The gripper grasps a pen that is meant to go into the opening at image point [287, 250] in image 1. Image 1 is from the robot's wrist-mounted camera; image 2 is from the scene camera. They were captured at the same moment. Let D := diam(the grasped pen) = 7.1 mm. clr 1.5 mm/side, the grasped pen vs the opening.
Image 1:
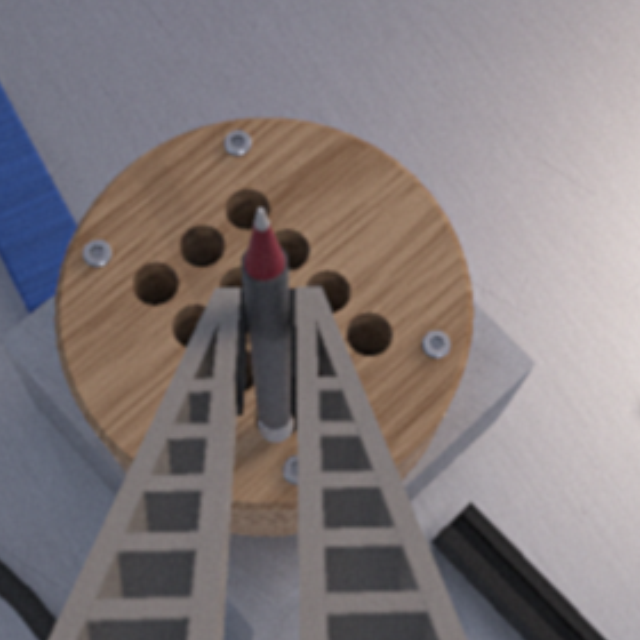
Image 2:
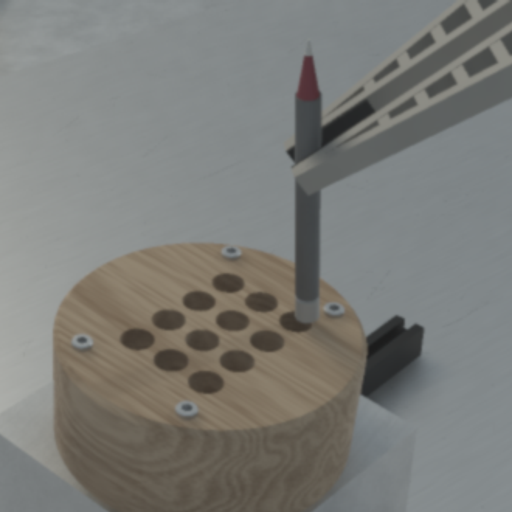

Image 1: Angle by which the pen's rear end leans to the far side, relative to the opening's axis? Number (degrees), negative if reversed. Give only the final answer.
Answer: 6

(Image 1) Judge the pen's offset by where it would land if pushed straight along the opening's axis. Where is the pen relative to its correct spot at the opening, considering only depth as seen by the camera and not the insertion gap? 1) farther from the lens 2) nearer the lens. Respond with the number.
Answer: 2

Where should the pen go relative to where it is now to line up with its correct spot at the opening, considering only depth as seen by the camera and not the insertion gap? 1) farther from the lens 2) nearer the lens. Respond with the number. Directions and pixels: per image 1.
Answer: 1
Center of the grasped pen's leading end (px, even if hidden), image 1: (276, 427)
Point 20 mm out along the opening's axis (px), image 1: (286, 213)
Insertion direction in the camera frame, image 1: [-0.06, 0.32, 0.94]
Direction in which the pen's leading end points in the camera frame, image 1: [-0.05, 0.42, 0.90]
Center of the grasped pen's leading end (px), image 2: (307, 318)
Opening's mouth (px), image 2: (168, 319)
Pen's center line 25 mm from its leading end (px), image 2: (307, 248)
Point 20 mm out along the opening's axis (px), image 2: (172, 263)
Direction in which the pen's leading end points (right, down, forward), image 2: [0.07, 0.75, 0.65]
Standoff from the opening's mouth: 1.5 mm
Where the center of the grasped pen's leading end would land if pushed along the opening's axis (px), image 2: (306, 322)
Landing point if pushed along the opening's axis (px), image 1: (276, 429)

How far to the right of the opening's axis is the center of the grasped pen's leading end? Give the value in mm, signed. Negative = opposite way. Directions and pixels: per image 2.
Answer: 40.4

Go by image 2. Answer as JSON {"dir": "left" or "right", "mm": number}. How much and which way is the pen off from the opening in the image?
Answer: {"dir": "right", "mm": 40.4}

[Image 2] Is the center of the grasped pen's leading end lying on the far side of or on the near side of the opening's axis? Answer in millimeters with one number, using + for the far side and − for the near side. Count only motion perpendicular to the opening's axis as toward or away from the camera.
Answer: 5.3

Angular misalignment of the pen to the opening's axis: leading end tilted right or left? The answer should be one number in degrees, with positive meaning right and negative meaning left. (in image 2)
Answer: 6
